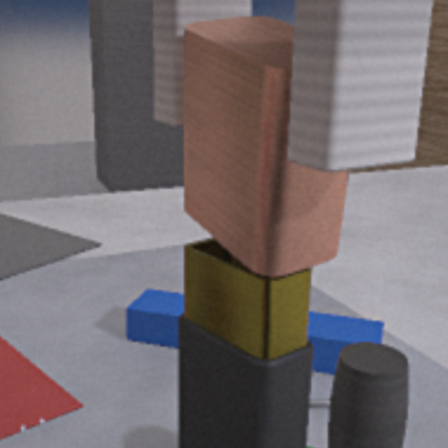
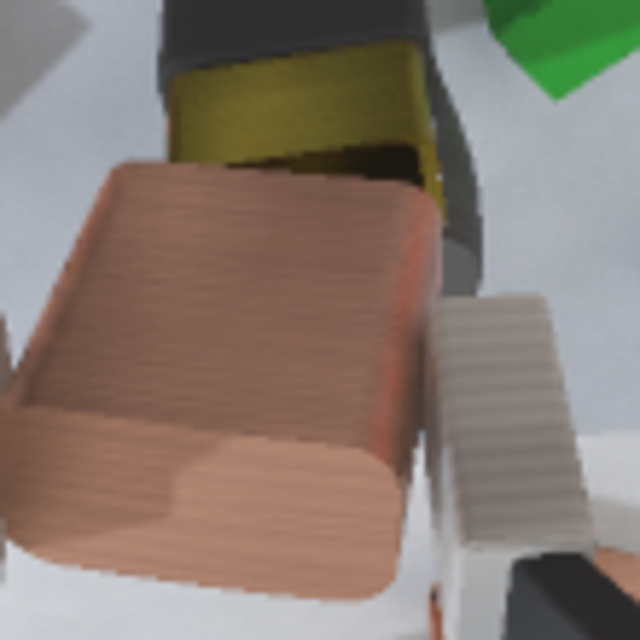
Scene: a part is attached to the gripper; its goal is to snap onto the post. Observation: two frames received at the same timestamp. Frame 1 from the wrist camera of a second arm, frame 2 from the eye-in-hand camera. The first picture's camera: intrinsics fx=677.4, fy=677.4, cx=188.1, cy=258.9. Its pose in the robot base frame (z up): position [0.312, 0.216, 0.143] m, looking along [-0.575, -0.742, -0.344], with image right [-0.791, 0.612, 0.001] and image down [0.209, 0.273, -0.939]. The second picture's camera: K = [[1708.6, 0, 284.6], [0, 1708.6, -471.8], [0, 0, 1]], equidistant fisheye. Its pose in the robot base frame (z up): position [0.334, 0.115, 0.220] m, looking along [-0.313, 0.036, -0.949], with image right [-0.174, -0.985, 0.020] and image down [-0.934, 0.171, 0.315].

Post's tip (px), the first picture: (245, 255)
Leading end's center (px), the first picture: (256, 229)
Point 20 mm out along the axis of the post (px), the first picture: (248, 149)
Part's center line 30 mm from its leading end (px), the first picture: (268, 61)
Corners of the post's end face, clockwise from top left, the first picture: (180, 245), (226, 233), (316, 267), (268, 282)
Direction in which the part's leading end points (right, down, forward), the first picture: [-0.01, 0.85, 0.53]
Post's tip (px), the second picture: (306, 201)
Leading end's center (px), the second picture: (270, 247)
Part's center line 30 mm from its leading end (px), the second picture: (200, 479)
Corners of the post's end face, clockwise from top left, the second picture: (159, 172), (432, 132), (448, 227), (186, 264)
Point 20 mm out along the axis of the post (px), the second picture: (313, 357)
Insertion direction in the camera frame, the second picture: [-0.02, -0.31, 0.95]
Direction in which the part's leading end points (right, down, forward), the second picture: [0.17, -0.22, 0.96]
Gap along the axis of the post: 6.1 mm
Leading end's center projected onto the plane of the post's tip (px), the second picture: (270, 202)
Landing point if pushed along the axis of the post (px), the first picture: (255, 261)
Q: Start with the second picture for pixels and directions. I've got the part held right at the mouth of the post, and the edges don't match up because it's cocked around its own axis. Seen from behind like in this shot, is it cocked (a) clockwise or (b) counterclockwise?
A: a
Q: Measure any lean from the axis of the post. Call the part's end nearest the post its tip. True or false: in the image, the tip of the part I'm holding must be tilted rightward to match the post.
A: False
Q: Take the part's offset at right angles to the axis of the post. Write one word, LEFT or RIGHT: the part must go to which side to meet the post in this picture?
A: RIGHT
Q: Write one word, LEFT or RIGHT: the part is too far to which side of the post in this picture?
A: LEFT
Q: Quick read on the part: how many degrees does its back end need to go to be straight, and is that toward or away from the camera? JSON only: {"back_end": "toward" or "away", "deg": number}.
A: {"back_end": "away", "deg": 5}
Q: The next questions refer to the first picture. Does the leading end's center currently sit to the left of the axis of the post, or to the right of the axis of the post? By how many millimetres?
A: Right, 1.9 mm
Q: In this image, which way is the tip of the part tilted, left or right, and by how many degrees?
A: Left, 2 degrees
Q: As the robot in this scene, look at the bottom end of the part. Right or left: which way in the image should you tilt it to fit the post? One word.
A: right
